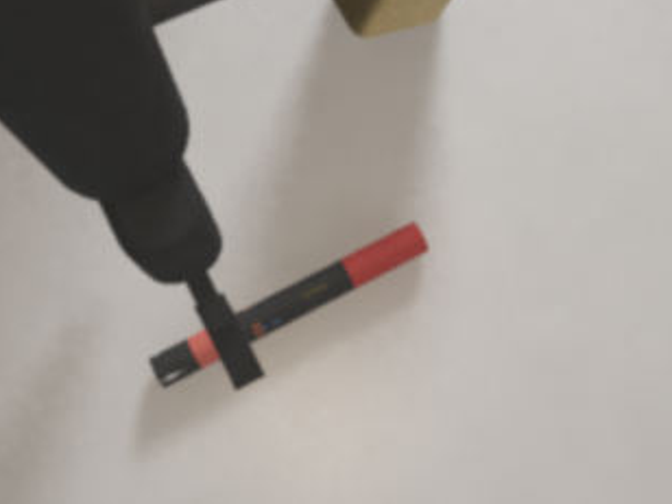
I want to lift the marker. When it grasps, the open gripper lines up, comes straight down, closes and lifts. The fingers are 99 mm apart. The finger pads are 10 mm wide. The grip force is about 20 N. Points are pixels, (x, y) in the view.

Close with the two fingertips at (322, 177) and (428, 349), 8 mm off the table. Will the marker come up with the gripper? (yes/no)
yes
